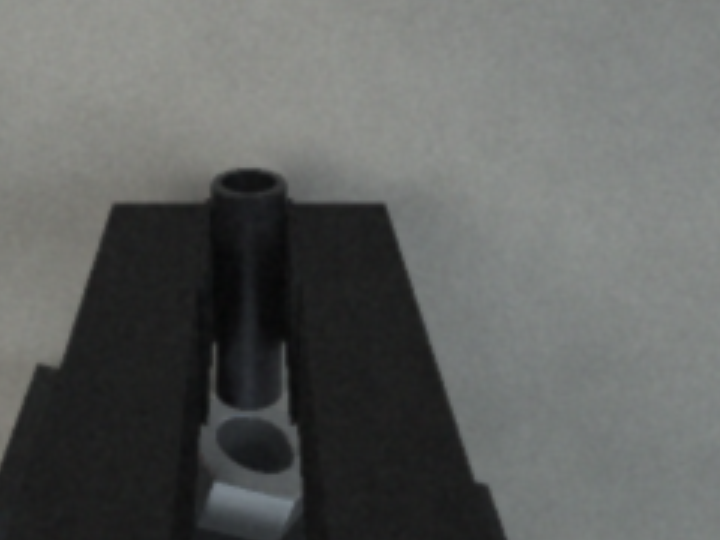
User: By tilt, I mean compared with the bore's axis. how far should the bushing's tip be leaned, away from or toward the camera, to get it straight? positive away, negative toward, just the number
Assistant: -5°
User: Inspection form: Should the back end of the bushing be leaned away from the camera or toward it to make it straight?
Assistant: The back end should be leaned 5° away from the camera.
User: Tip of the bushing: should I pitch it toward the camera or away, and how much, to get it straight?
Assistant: Toward, 5°
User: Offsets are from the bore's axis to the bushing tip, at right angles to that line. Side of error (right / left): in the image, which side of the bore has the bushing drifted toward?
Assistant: Left
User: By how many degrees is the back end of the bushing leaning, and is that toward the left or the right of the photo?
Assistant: 18°, toward the left.
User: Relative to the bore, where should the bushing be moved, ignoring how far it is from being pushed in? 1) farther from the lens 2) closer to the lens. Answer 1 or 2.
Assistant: 1
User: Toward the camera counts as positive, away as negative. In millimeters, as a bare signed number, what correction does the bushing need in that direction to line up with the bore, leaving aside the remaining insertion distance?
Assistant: -1.3
